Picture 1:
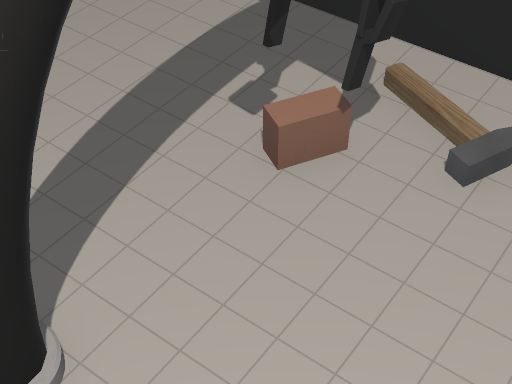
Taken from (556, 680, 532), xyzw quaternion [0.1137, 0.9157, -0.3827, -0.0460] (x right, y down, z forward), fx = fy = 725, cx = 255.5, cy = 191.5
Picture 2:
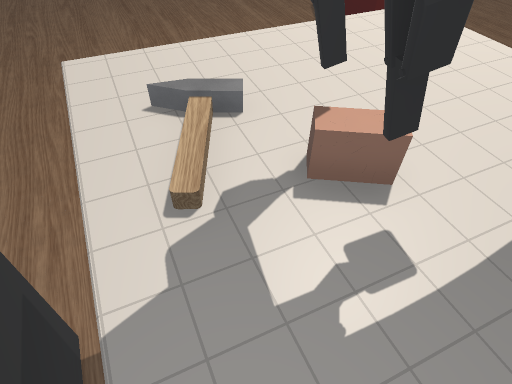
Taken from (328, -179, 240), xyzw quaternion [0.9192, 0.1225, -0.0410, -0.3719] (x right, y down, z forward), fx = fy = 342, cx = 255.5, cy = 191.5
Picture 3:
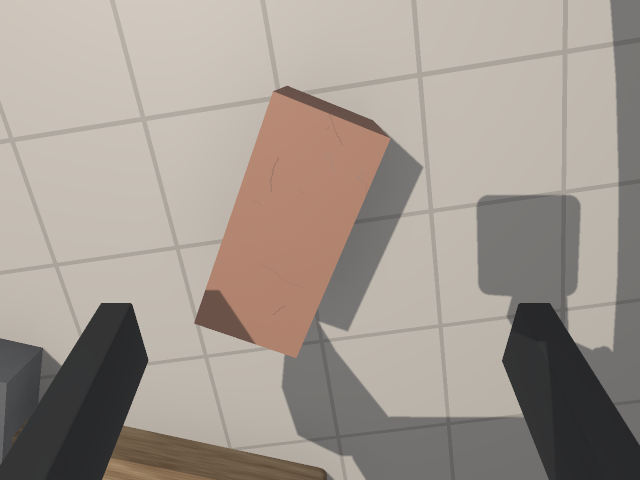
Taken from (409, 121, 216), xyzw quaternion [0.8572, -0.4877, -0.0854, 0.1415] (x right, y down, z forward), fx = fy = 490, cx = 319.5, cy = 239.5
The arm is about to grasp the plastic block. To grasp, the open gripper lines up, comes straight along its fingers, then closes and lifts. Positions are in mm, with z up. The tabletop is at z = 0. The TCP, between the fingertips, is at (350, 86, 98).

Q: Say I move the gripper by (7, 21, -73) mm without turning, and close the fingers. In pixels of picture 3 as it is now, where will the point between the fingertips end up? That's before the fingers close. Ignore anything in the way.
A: (288, 206)

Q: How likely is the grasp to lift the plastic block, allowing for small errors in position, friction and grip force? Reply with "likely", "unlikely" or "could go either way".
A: likely
